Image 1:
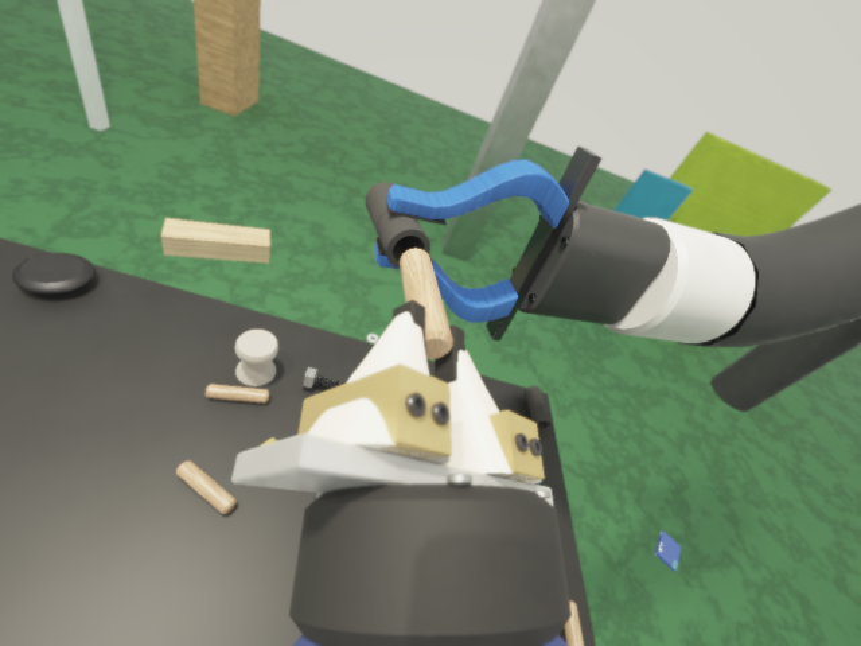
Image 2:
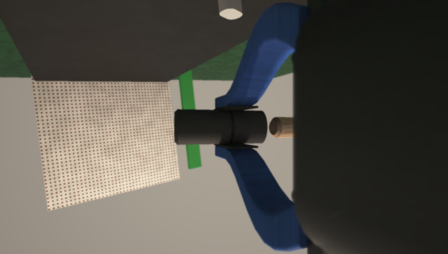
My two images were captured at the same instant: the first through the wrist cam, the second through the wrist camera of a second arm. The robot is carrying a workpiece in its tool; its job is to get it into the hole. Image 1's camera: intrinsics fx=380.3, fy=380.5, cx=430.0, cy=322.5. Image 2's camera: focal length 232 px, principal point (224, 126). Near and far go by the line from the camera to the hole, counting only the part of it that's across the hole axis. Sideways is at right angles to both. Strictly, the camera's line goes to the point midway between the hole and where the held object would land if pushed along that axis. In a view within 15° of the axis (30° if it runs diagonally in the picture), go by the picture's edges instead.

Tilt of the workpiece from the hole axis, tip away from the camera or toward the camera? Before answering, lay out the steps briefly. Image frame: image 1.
Tip at (414, 259)
50 mm back along its center line: (433, 344)
If it were straight, that would be at (457, 344)
The difference has a component of 9.4 px toward the camera
At about 2.03 px/mm, that's 9.4 / 2.03 = 4.6 mm
Its tail end leans asin(4.6 / 50) = 5° that way, so its tip points away from the camera
Final answer: Away
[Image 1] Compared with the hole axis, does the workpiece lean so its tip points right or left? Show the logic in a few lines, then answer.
Tip at (414, 259)
50 mm back along its center line: (433, 344)
If it were straight, that would be at (457, 344)
The difference has a component of 21.6 px left
At about 3.16 px/mm, that's 21.6 / 3.16 = 6.8 mm
Its tail end leans asin(6.8 / 50) = 8° that way, so its tip points right
Final answer: Right
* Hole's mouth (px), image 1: (408, 250)
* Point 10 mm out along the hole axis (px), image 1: (415, 263)
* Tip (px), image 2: (273, 127)
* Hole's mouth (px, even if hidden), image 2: (260, 127)
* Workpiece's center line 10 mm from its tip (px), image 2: (286, 127)
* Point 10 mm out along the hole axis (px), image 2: (276, 127)
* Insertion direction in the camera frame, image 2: [-0.97, 0.00, -0.23]
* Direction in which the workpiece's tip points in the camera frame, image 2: [-0.92, 0.01, -0.39]
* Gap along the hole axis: 8.0 mm
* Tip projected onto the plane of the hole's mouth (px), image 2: (260, 127)
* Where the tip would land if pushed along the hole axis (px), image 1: (409, 249)
